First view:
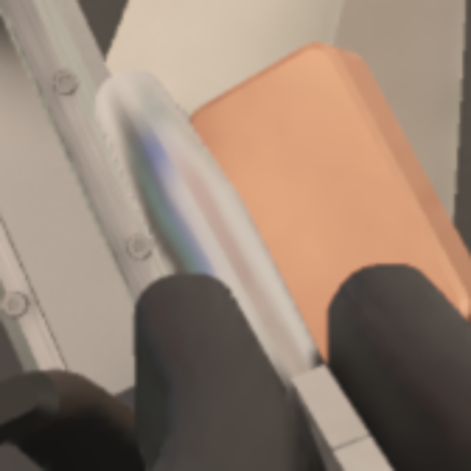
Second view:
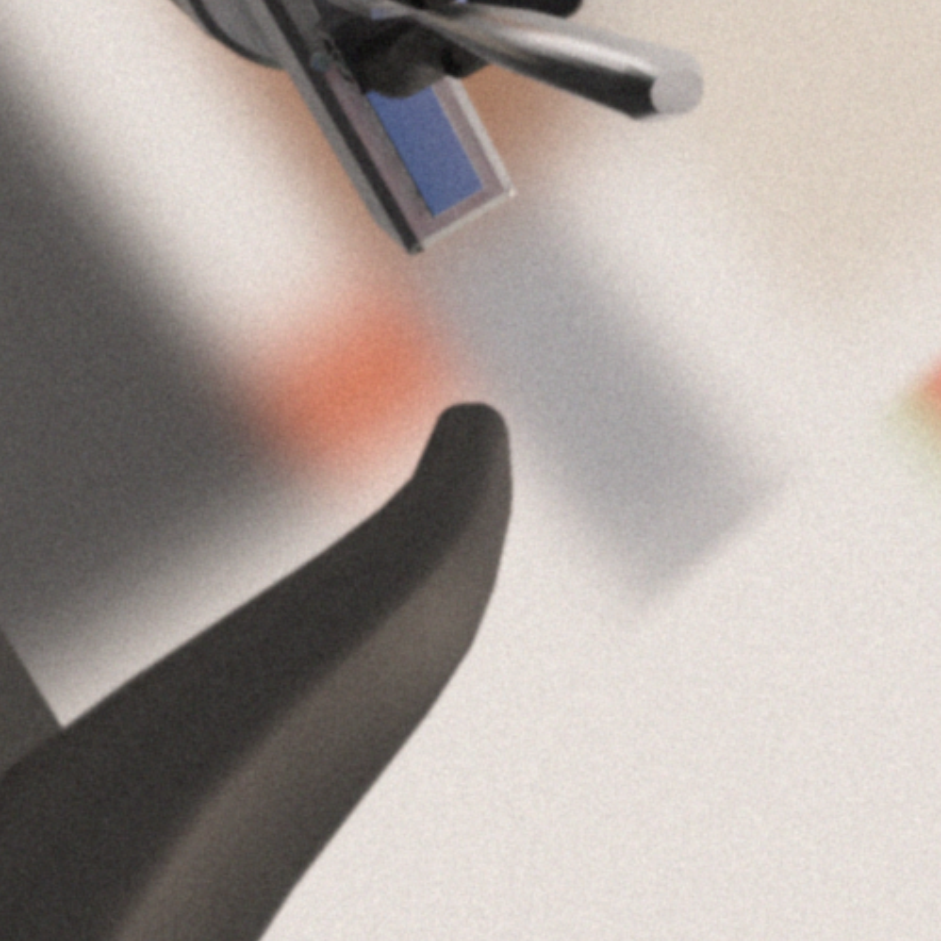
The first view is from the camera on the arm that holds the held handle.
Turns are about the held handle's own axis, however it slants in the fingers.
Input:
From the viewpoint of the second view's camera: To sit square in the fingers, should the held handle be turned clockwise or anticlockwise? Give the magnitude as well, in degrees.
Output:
anticlockwise, 20°

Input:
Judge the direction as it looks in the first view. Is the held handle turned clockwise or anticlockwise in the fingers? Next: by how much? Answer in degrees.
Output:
anticlockwise, 20°

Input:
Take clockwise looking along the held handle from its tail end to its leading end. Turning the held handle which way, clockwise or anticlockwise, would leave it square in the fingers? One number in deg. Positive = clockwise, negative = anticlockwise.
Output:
20

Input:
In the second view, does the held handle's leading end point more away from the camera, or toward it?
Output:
toward
